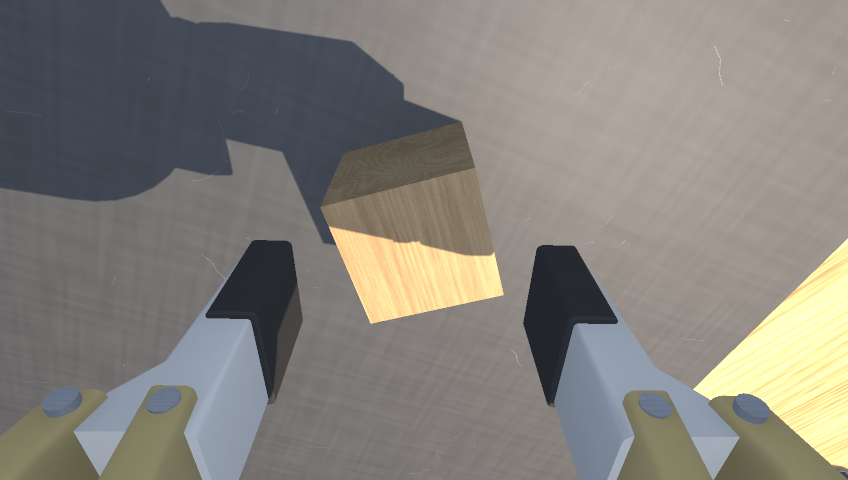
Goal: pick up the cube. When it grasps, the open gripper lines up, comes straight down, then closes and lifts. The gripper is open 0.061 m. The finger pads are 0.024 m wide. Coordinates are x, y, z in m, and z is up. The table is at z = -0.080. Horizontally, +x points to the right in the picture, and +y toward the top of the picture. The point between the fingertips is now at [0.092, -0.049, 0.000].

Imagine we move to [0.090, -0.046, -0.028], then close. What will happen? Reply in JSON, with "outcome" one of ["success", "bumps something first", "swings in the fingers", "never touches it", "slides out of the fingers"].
{"outcome": "never touches it"}

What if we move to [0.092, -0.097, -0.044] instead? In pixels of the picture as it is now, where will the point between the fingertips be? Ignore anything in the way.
[416, 318]

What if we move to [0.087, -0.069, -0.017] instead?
[397, 305]
